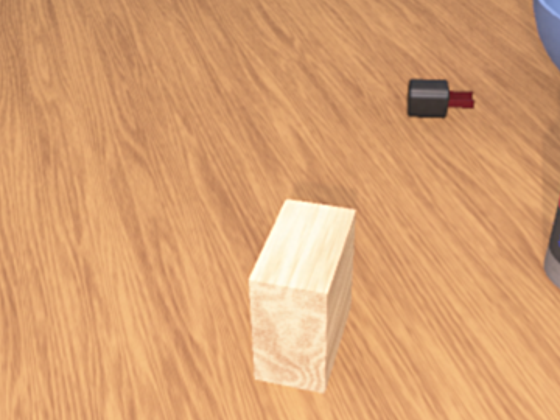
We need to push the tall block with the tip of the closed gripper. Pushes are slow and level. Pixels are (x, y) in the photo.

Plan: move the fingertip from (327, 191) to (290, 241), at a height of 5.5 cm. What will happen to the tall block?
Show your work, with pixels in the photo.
In the photo, it goes mostly down.
The center of mass is at (305, 294). Projected to the push's height, it's at (305, 259).
The push's line passes left of the center of mass.
Pushing down, left of the center of mass, turns it counterclockwise.
Answer: It slides, and turns counterclockwise by about 25° (seen from above).
